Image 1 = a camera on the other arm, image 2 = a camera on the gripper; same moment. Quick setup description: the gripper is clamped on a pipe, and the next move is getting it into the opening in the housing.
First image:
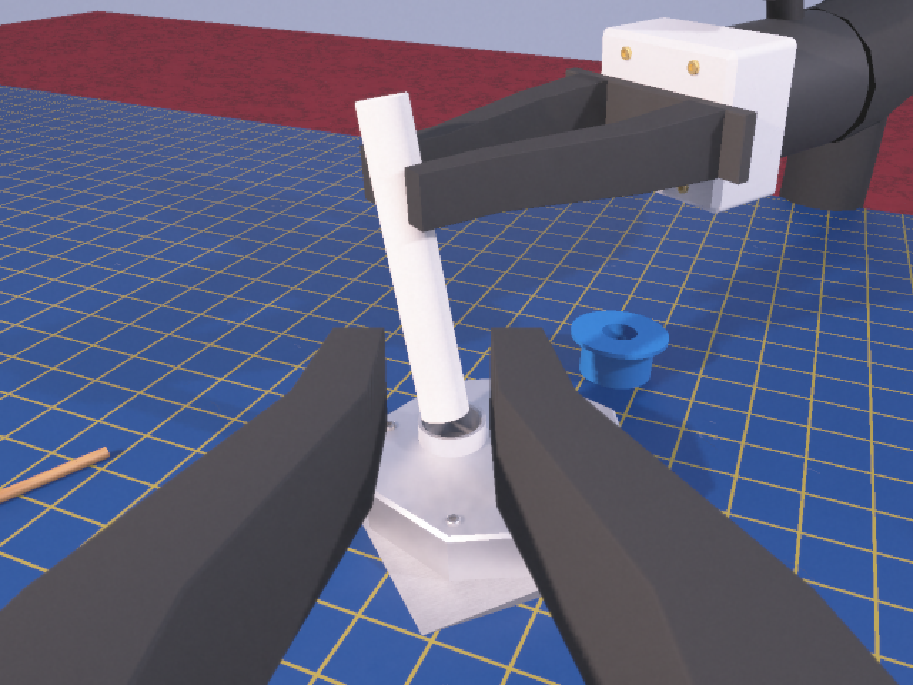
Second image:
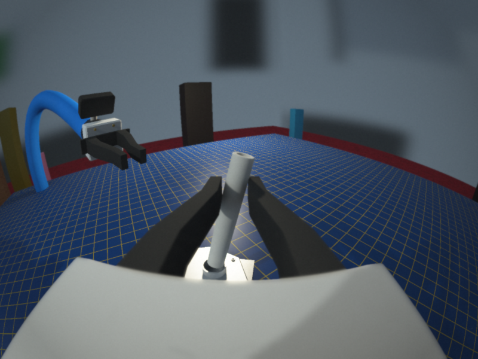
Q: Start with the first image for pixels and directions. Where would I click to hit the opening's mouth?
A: x=452, y=418

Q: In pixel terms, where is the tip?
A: x=445, y=412

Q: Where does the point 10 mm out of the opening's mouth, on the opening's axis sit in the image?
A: x=450, y=394

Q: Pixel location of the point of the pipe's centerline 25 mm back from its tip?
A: x=431, y=345

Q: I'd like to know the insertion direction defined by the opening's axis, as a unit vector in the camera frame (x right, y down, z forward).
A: [0.05, 0.86, 0.50]

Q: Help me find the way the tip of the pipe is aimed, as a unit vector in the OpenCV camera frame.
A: [0.18, 0.93, 0.31]

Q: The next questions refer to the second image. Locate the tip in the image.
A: x=215, y=262

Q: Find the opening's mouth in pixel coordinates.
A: x=214, y=264

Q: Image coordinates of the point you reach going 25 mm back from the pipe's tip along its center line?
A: x=220, y=243

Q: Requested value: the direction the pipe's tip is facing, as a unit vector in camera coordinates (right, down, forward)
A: [-0.24, 0.92, 0.31]

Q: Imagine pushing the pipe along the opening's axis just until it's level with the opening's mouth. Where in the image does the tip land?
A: x=215, y=263

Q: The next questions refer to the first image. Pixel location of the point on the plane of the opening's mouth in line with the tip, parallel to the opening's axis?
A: x=445, y=418

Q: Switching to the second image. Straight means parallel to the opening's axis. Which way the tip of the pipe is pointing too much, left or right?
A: It points too much to the left.

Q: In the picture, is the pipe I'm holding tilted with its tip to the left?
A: Yes

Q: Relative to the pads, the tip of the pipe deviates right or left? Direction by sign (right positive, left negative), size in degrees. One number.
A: -14

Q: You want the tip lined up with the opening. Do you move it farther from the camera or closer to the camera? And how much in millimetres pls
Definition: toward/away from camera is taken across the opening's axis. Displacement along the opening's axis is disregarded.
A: 1 mm closer

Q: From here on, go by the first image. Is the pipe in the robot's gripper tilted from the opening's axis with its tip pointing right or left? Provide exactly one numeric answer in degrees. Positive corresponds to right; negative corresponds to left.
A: +7

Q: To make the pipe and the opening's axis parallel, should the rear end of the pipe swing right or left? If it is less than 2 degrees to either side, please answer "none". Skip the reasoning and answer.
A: right
